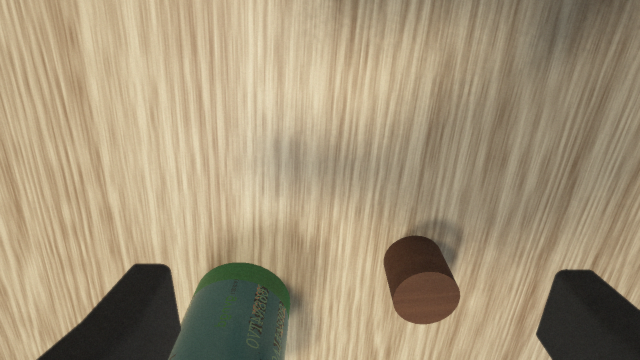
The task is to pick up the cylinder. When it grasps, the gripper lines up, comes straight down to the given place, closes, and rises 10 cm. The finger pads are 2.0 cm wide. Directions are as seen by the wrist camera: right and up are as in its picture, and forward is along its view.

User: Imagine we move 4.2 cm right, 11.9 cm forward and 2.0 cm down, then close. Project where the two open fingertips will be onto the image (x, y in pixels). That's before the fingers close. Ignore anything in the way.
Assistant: (338, 268) and (494, 271)

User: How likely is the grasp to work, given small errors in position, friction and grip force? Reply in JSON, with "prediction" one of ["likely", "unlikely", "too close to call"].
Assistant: {"prediction": "likely"}
